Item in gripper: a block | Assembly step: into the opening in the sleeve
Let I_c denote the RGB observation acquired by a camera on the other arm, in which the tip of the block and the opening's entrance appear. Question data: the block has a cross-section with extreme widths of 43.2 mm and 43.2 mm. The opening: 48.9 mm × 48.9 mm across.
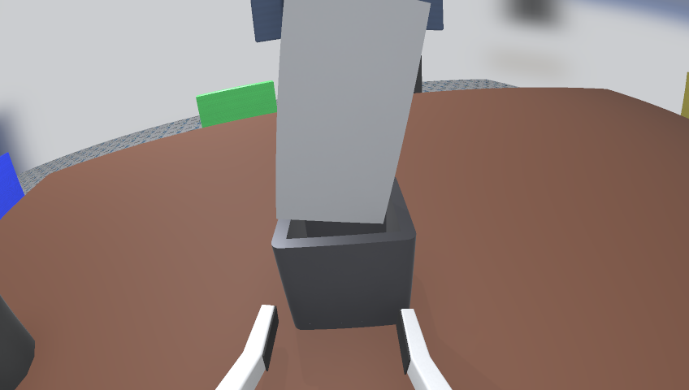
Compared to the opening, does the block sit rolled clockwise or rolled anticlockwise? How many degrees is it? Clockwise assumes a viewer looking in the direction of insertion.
4° anticlockwise
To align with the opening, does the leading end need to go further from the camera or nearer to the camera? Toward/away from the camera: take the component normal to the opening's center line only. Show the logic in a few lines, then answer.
Leading end at (328, 191), opening at (342, 205)
Gap along the axis ≈ 11.3 mm
Pushed straight in, it lands at (330, 212)
Its miss has a component of 5.4 px nearer to the camera
Scale that way ≈ 1.08 px/mm
Offset = 5.4 / 1.08 = 5.0 mm
So: Further
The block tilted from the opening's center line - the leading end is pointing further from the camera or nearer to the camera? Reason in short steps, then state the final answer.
If it were straight, the block would be seen about 62° from end-on
It's seen about 56° from end-on
Its back end leans 62 - 56 = 6° nearer to the camera, so its leading end points further from the camera
So: Further
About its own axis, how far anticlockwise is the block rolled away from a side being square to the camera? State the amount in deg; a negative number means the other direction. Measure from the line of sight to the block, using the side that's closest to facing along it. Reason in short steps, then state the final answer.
Across its leading end, its midline runs from (281, 188) to (374, 194)
Square to the camera, that would run from (281, 186) to (375, 196)
So it's rolled about 6° anticlockwise
So: 6
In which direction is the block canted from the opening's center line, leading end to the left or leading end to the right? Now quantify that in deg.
11° left
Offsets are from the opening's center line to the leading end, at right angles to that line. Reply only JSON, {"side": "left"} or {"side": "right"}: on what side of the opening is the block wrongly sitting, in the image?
{"side": "left"}
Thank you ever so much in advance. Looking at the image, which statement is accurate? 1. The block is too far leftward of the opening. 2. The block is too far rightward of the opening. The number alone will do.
1
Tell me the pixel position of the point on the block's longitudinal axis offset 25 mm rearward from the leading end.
(334, 141)
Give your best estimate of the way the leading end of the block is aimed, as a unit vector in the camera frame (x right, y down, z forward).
[-0.12, 0.82, 0.56]
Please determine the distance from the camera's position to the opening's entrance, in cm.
14.9 cm
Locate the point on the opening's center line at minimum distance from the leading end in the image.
(340, 185)
